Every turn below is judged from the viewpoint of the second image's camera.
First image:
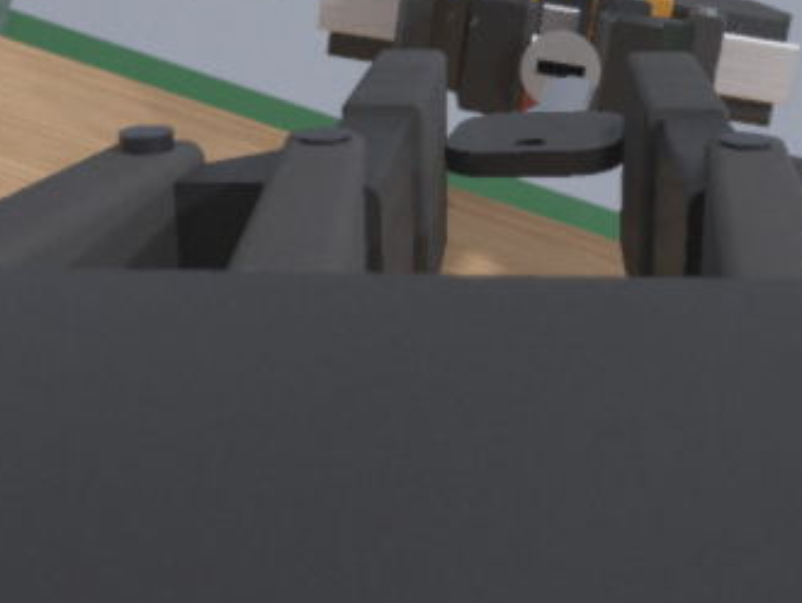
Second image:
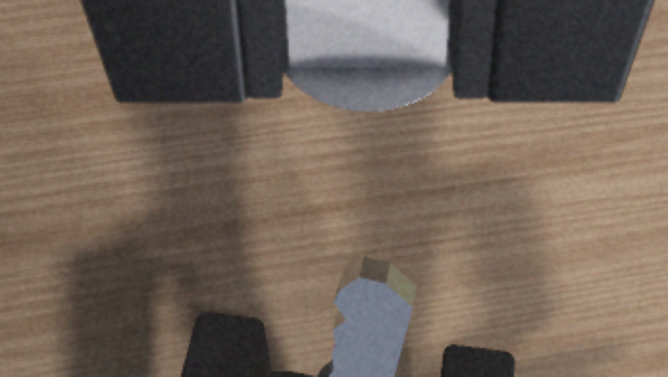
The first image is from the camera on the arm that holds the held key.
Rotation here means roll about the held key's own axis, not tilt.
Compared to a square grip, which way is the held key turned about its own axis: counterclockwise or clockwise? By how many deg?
Clockwise, 3 degrees
